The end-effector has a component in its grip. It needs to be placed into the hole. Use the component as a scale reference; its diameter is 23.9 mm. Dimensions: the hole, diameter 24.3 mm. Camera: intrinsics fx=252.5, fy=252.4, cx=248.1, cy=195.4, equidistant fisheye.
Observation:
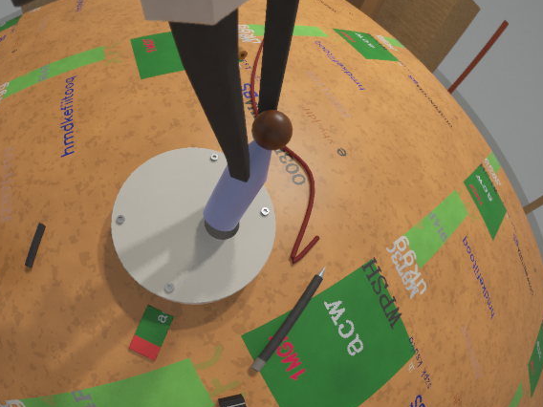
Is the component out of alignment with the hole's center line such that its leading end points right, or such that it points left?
Left
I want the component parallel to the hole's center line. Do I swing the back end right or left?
Left
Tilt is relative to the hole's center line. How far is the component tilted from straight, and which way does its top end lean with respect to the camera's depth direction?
27 degrees, top end away from the camera
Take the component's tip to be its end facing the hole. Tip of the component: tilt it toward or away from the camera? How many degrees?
Away, 27°
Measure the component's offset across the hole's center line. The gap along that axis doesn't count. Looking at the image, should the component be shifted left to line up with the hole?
No
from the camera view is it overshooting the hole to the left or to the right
to the left
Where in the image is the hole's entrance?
(222, 222)
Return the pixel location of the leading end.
(219, 217)
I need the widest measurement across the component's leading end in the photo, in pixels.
35
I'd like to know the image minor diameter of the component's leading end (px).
22
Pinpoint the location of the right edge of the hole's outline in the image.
(239, 227)
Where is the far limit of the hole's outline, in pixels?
(226, 207)
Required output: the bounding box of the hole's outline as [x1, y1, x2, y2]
[204, 206, 239, 239]
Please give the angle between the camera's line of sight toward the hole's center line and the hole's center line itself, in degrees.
21
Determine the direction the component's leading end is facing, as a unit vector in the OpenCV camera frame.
[-0.46, 0.71, 0.54]
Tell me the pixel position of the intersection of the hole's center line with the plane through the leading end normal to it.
(223, 218)
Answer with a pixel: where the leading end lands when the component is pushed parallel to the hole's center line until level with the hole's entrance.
(218, 221)
